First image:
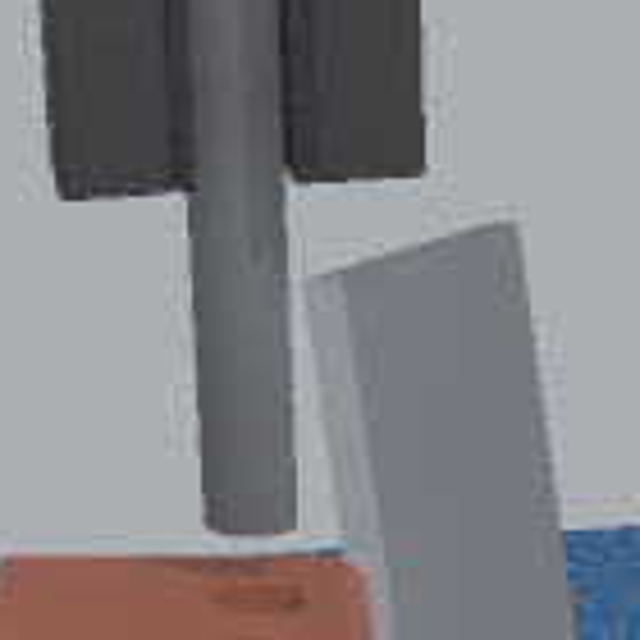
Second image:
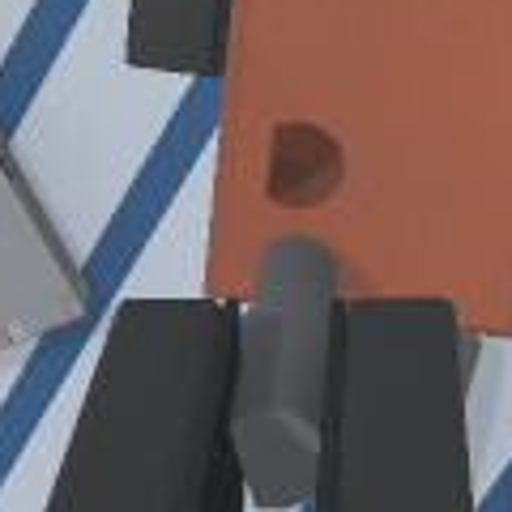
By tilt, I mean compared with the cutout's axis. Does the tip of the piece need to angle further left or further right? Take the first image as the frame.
Further left

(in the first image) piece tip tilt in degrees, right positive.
2

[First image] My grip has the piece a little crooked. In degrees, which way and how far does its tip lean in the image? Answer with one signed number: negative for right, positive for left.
-2°

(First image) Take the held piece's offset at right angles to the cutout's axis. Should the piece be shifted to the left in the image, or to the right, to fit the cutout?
It should be shifted to the right.

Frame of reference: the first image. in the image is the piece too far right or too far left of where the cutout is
too far left

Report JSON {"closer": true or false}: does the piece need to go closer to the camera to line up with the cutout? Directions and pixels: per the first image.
{"closer": true}

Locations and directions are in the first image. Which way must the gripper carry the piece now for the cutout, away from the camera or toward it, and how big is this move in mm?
Toward the camera, 8.6 mm.

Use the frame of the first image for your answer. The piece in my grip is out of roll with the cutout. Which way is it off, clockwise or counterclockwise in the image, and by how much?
Counterclockwise, by 23°.

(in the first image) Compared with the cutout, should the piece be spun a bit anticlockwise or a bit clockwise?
clockwise

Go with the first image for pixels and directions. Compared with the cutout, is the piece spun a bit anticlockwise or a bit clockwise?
anticlockwise

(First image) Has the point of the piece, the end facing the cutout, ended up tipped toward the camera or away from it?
Away from it

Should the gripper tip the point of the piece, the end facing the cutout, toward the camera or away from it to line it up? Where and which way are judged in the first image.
Toward the camera
